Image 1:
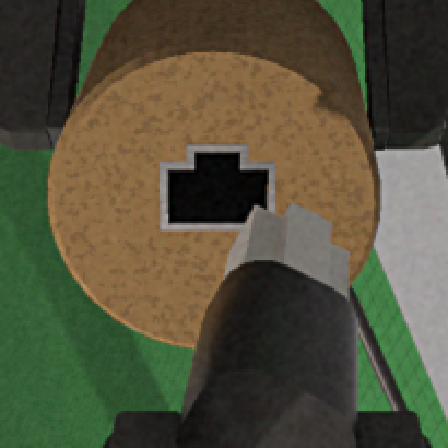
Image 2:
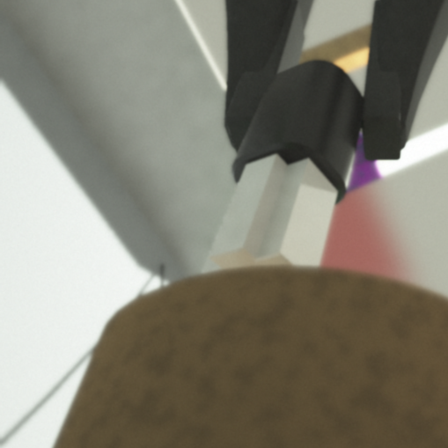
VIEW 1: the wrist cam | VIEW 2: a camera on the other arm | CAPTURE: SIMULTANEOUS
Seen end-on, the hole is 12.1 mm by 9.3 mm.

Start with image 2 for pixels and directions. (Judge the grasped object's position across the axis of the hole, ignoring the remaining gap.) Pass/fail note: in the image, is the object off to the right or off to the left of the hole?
Off to the left
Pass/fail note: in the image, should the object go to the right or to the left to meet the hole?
To the right
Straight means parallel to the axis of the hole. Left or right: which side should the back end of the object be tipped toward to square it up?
Left
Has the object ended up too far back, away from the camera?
Yes
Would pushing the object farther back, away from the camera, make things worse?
Yes
